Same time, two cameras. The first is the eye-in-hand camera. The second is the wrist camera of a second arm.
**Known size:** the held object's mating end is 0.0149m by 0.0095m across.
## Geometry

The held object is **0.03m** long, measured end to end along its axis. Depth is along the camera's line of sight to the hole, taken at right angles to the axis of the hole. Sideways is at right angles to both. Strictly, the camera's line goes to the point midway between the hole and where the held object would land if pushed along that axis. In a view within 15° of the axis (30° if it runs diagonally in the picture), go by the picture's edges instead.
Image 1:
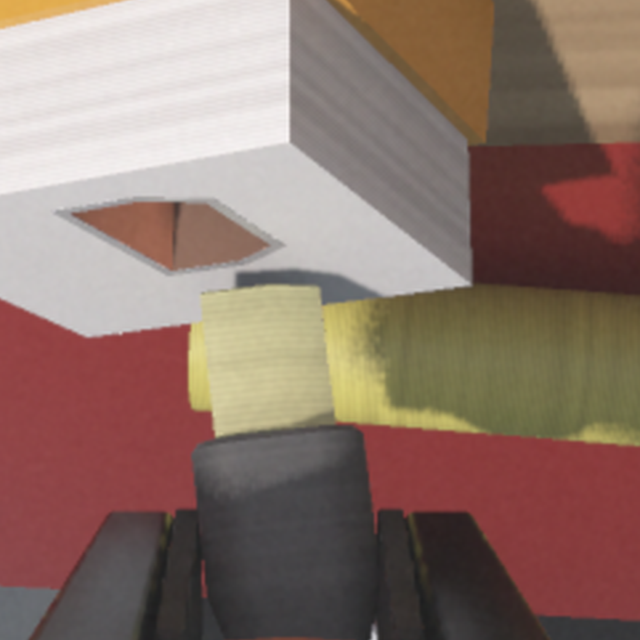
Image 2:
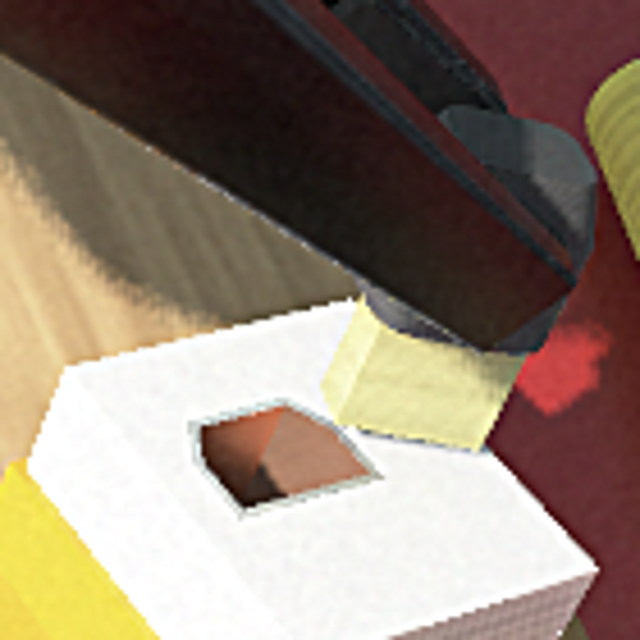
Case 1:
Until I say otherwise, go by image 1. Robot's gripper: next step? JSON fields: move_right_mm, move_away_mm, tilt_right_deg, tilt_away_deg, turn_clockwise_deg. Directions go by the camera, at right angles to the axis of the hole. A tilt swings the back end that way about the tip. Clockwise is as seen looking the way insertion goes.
{"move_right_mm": -6.4, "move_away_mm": -12.1, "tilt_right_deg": -7, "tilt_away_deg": -3, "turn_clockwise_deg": -26}
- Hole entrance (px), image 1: (180, 234)
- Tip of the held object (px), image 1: (260, 305)
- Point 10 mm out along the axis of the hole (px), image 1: (178, 360)
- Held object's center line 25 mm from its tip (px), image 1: (295, 607)
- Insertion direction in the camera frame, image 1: [0.00, -0.97, 0.25]
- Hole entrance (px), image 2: (274, 453)
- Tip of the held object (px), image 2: (392, 408)
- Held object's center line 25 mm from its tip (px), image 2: (500, 186)
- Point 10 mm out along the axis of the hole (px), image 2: (312, 373)
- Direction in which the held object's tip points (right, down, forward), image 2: [-0.31, 0.80, 0.51]
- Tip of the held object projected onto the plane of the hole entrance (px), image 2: (384, 423)
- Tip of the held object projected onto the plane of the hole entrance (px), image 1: (260, 282)
